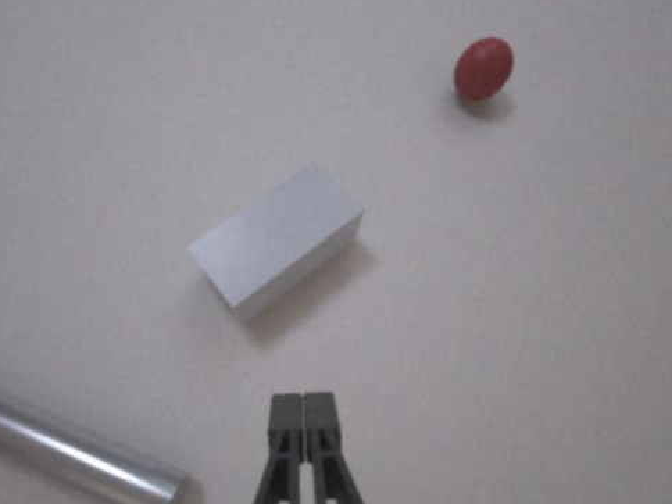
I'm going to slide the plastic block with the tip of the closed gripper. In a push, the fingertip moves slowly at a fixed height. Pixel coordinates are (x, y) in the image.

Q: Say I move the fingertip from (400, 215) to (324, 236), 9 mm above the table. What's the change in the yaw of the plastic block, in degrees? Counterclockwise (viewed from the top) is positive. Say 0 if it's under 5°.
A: 0

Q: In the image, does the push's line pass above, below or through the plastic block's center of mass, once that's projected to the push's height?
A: Through it

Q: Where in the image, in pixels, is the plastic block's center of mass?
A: (278, 242)

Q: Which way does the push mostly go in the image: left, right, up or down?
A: left
